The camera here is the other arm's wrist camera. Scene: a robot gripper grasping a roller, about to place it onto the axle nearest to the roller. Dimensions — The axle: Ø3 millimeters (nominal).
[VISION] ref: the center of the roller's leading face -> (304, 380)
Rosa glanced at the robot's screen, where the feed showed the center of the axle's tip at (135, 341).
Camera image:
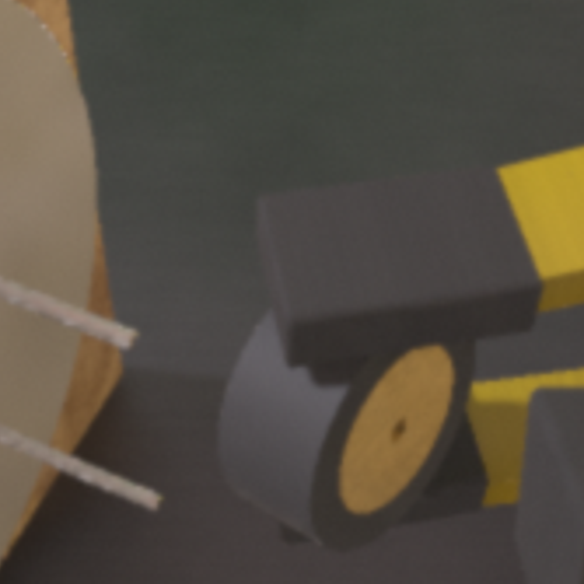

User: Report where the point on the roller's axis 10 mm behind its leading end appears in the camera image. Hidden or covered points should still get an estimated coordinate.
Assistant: (360, 409)

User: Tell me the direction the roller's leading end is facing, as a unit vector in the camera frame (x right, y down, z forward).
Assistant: [-0.77, -0.35, 0.54]

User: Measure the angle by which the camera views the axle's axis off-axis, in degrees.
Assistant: 70

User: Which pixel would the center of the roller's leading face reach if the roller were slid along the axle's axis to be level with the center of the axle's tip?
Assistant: (148, 319)

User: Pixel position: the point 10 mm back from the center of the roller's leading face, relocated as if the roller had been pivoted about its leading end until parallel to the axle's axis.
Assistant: (370, 404)

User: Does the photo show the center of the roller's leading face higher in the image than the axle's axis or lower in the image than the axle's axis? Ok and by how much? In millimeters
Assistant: 4 mm higher

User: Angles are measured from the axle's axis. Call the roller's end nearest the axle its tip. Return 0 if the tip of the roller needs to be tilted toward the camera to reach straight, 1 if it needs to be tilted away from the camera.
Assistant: 0

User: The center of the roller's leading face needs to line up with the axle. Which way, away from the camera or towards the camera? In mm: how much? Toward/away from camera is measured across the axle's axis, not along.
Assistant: 2 mm towards

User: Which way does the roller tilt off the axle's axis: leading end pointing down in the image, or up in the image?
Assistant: up
